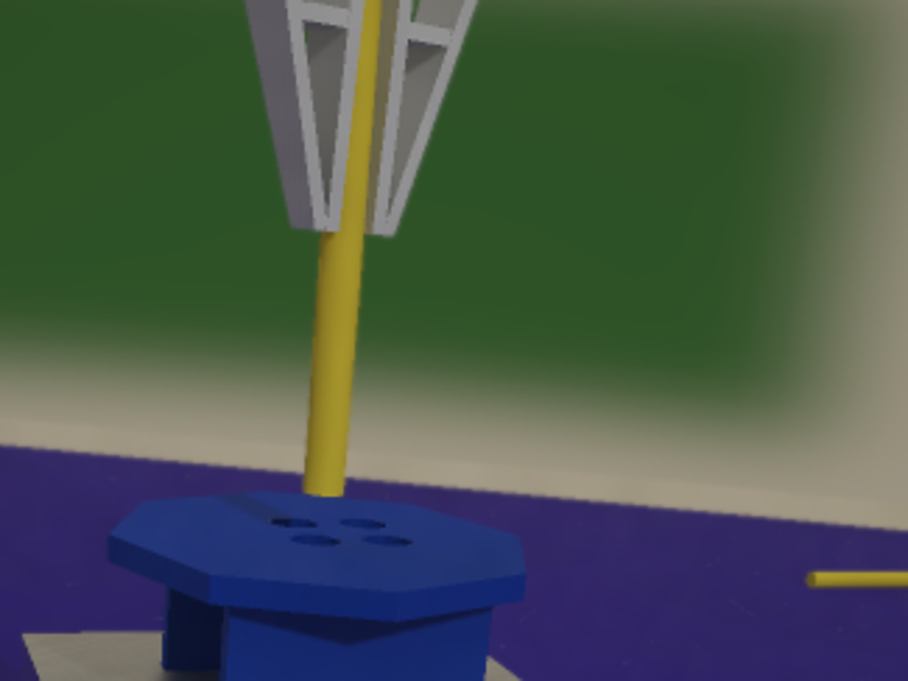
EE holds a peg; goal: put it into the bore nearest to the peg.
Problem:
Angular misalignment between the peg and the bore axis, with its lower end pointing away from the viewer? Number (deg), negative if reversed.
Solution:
0
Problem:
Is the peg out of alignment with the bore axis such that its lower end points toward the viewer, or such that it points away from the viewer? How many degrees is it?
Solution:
0°
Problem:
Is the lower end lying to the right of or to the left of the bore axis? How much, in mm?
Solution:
1 mm right
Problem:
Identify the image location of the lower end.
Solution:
(323, 492)
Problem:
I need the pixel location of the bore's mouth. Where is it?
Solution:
(315, 539)
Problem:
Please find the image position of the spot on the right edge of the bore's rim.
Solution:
(339, 541)
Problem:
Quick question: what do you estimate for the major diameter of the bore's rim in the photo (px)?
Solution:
49
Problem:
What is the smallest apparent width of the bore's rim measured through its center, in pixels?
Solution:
11
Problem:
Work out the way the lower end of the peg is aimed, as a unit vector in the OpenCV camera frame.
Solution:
[-0.08, 0.96, 0.25]
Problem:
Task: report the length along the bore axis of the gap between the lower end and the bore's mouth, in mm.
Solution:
7
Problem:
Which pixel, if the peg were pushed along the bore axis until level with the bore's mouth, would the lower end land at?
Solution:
(319, 541)
